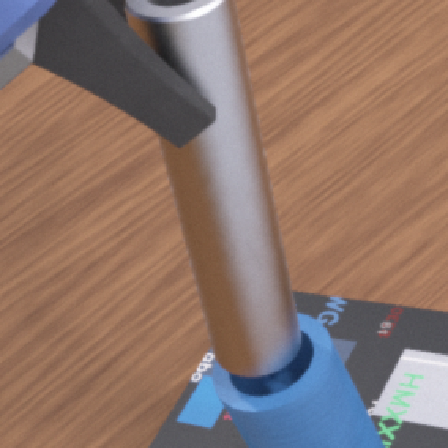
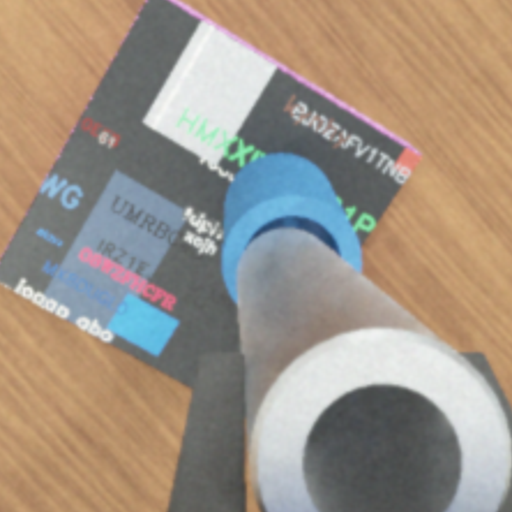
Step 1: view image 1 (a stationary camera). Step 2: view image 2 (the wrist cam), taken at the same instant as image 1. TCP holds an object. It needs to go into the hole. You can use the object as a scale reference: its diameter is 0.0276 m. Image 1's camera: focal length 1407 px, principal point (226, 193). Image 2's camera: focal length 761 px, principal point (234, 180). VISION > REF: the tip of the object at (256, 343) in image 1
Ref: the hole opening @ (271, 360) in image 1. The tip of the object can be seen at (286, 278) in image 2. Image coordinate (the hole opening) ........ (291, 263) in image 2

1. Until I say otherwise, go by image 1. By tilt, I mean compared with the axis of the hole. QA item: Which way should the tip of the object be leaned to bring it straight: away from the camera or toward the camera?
The tip should be leaned 4.2° toward the camera.
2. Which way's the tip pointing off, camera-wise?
Away from the camera.
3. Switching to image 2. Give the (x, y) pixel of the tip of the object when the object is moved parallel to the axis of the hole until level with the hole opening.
(285, 269)
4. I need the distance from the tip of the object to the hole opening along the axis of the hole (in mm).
7.1 mm
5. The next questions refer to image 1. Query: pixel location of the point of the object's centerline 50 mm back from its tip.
(229, 221)
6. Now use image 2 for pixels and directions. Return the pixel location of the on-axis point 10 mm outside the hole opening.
(294, 276)
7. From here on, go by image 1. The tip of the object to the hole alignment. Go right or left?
right
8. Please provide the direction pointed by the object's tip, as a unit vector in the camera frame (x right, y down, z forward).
[0.17, 0.75, 0.63]
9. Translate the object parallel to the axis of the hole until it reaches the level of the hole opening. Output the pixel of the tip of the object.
(265, 358)
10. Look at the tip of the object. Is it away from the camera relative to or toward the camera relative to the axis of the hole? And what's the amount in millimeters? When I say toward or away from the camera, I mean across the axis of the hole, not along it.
away, 2.4 mm
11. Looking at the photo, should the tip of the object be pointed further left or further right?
It should be pointed further right.
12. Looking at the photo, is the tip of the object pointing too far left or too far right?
It's pointing too far left.
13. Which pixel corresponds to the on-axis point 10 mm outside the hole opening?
(259, 339)
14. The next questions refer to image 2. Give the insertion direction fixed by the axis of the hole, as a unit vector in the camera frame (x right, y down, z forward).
[0.00, -0.23, 0.97]
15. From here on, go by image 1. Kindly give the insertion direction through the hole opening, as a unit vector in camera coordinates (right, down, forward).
[0.37, 0.71, 0.59]
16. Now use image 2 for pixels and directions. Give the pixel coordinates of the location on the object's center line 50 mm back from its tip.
(305, 315)
